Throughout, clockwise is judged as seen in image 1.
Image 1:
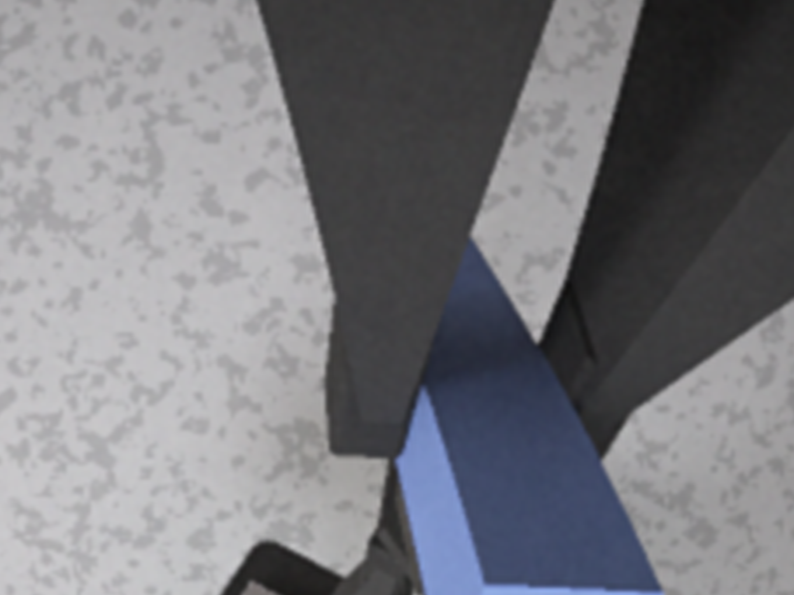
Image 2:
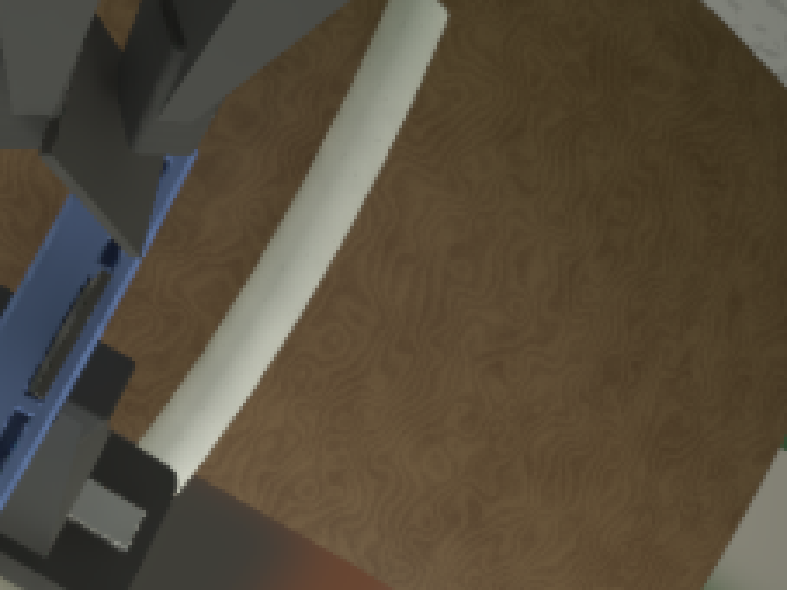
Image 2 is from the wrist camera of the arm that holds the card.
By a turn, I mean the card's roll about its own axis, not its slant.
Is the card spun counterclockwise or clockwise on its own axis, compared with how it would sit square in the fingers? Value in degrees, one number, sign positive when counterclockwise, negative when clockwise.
+24
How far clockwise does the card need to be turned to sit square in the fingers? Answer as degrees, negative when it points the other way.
+24
